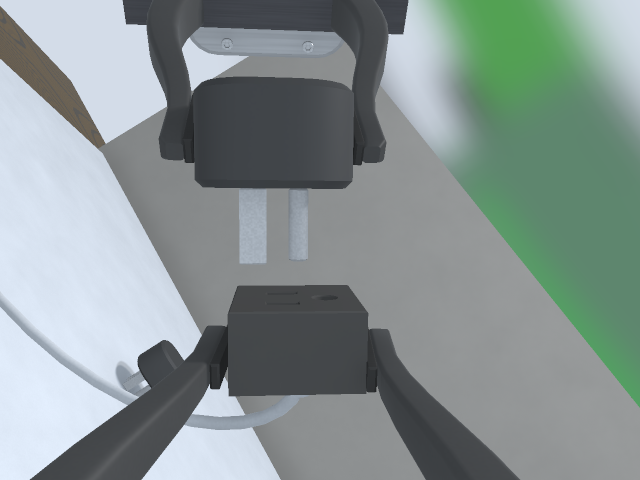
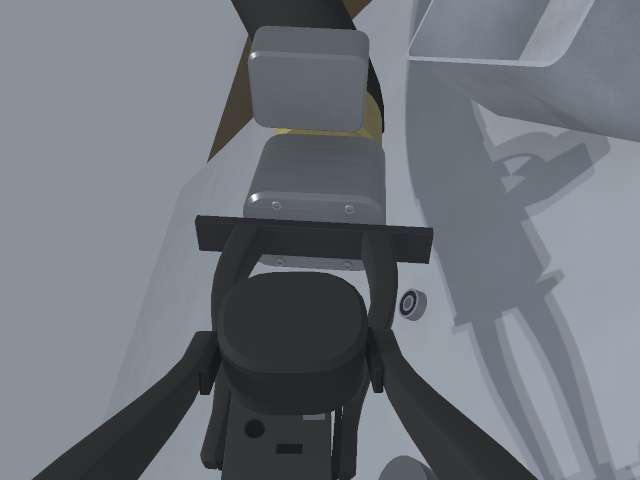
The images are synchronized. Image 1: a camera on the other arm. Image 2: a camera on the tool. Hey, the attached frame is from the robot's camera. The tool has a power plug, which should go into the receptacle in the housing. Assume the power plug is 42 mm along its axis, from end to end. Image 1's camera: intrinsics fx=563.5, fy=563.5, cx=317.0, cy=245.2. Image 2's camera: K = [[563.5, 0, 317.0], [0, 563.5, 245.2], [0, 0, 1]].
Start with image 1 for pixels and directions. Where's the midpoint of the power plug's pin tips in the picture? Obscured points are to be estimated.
(274, 260)

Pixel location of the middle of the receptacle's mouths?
(301, 297)

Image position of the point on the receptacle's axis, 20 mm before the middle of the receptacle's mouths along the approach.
(302, 219)

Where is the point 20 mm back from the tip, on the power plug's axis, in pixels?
(274, 178)

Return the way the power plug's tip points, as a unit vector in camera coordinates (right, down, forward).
[-0.01, 0.99, 0.11]

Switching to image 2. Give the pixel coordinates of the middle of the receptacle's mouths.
(274, 428)

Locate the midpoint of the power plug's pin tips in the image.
(296, 398)

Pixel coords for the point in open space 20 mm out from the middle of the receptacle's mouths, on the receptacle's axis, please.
(270, 394)

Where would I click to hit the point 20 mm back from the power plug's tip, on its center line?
(294, 361)

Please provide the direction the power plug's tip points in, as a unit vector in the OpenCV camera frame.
[0.00, 0.70, 0.71]

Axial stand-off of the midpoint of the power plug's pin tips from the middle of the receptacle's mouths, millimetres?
10.2 mm

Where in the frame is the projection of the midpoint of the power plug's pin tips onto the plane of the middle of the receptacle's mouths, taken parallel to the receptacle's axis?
(297, 415)

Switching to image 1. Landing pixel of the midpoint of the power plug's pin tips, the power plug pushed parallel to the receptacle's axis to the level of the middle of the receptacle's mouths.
(274, 301)

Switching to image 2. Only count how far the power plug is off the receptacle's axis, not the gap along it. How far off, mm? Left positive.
-7.6 mm

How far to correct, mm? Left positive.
7.6 mm

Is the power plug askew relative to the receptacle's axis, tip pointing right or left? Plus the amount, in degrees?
0 degrees

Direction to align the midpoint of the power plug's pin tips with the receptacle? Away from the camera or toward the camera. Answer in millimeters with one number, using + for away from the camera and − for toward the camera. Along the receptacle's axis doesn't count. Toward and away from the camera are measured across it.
-3.5

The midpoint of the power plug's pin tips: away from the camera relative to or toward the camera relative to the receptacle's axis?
Away

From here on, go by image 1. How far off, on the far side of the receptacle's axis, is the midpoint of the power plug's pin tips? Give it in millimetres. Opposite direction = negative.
-4.6

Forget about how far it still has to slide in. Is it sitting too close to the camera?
Yes
